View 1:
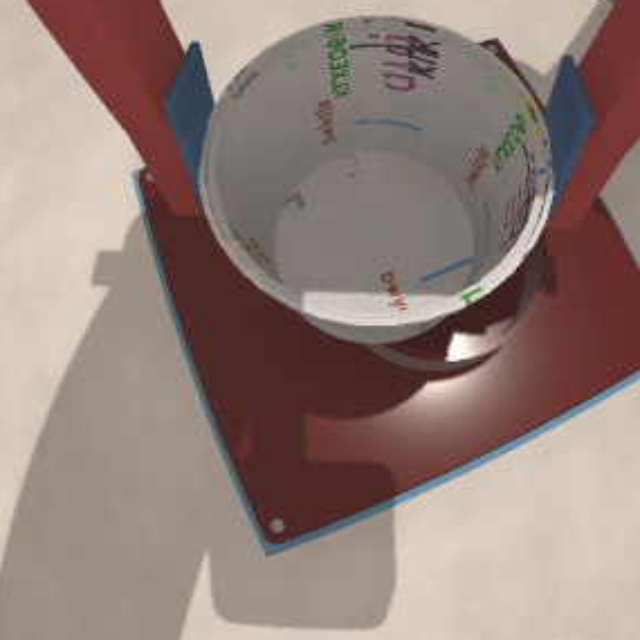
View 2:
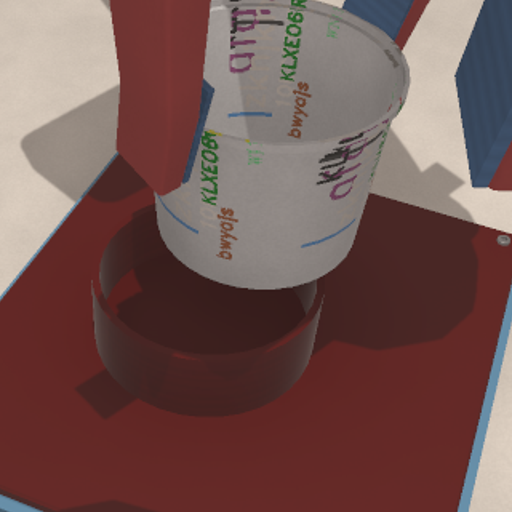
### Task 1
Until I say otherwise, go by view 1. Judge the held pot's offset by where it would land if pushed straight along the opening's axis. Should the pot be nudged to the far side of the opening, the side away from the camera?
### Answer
Yes
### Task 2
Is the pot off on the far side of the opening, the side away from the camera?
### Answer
No
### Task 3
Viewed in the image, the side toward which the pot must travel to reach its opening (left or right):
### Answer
Right
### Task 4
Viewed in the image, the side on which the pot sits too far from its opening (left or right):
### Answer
Left
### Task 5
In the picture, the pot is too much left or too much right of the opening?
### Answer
Too much left
